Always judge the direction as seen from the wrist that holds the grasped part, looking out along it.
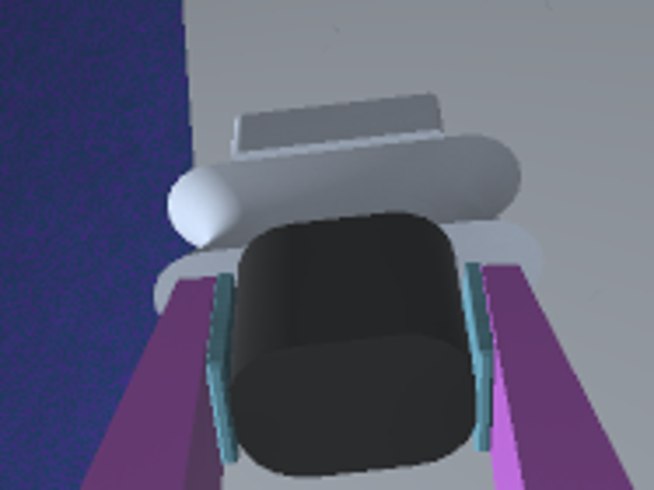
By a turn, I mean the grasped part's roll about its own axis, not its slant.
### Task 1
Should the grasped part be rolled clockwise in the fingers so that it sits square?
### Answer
yes
